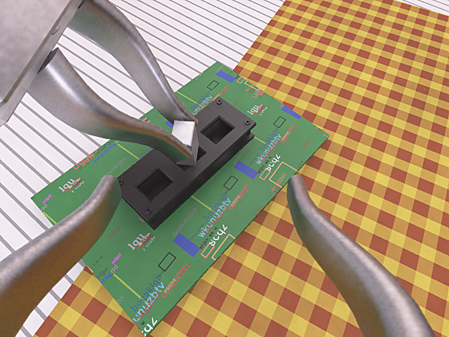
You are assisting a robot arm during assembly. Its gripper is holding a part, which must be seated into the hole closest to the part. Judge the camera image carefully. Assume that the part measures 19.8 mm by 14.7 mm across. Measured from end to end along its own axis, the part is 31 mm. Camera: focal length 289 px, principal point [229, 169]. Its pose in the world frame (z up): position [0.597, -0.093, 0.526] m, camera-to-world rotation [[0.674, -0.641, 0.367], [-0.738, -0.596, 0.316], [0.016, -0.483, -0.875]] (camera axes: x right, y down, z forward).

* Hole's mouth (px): [187, 154]
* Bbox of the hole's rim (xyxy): [170, 140, 204, 170]
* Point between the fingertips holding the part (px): [187, 141]
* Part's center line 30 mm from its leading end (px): [182, 133]
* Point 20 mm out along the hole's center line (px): [184, 140]
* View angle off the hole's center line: 33°
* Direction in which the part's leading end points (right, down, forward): [0.00, 0.44, 0.90]
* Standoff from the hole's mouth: 1.7 mm
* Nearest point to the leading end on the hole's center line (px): [187, 153]
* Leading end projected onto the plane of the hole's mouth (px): [188, 155]
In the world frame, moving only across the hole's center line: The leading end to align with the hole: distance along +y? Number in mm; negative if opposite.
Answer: 0.6
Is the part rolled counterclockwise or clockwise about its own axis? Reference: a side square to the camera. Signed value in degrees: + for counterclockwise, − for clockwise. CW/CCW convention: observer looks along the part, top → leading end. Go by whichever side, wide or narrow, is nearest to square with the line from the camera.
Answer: -21
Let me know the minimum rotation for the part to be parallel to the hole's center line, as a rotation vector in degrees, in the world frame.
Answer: [-1, 2, 0]
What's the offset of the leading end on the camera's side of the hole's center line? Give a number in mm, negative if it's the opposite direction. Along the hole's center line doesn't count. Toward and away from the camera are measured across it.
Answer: 0.5
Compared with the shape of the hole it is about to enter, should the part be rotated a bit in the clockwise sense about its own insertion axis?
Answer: Yes
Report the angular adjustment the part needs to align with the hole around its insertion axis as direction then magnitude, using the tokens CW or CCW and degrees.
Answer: CW 38
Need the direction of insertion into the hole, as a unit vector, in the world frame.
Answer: [0.00, 0.00, -1.00]
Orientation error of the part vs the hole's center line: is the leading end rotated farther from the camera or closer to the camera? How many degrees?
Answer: Farther, 2°
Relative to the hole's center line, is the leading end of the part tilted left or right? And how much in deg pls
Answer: Right, 1°
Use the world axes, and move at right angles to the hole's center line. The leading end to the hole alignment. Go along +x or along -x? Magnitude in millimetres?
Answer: 0.0 mm
